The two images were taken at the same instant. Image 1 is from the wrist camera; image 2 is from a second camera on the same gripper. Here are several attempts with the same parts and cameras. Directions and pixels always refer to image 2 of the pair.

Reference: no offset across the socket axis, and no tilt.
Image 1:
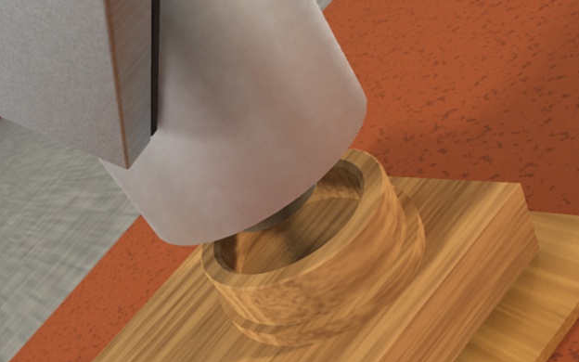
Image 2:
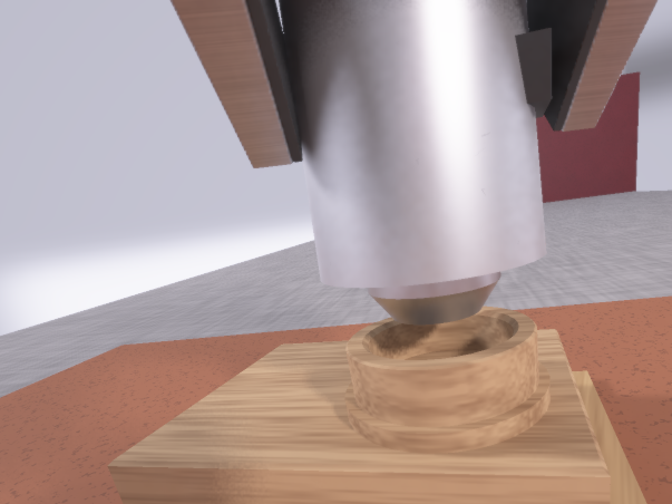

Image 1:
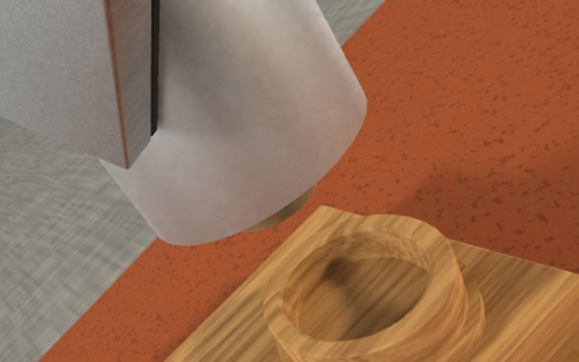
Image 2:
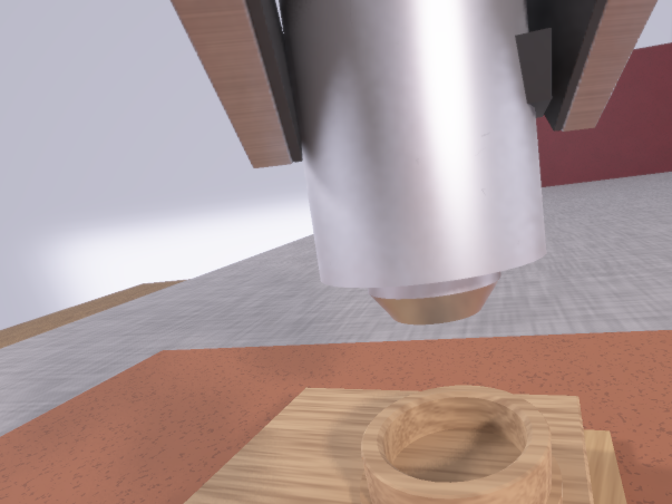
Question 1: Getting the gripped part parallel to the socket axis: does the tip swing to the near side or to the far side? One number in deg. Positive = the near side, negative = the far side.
-3

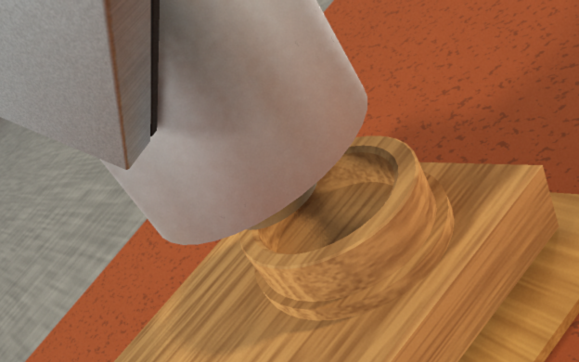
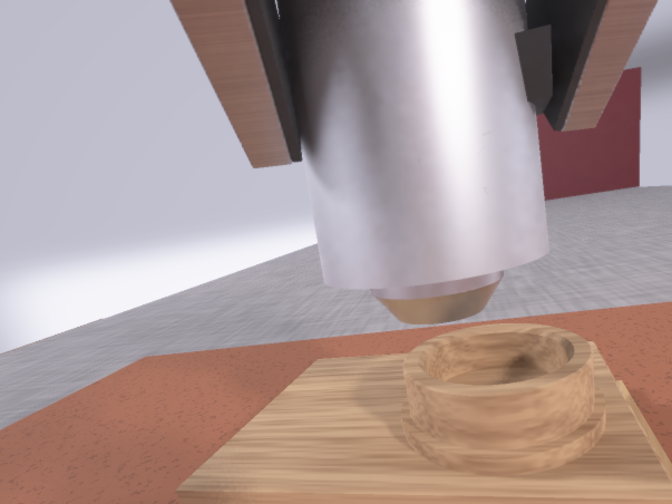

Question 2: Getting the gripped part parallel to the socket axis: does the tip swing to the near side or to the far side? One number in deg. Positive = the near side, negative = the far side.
0

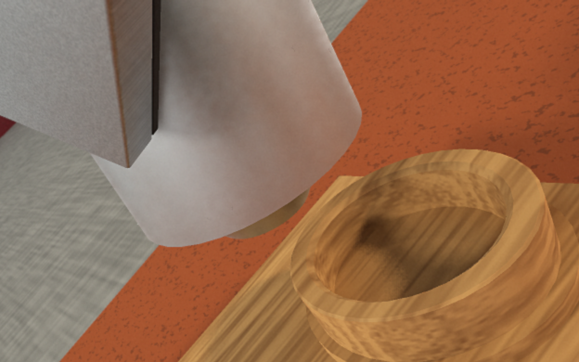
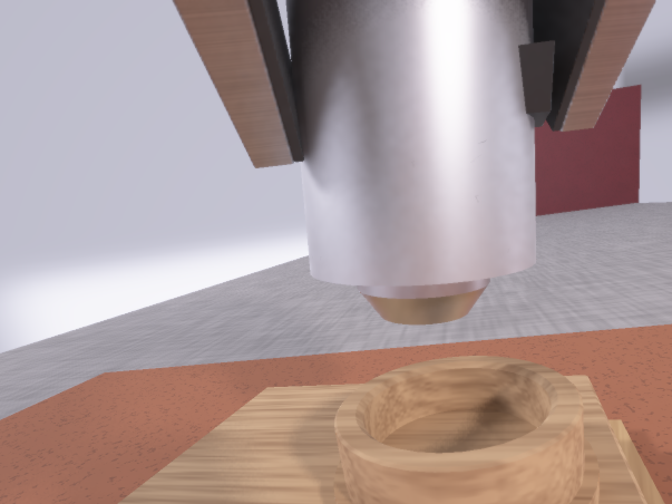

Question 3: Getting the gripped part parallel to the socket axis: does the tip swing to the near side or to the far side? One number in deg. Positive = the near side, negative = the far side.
+2
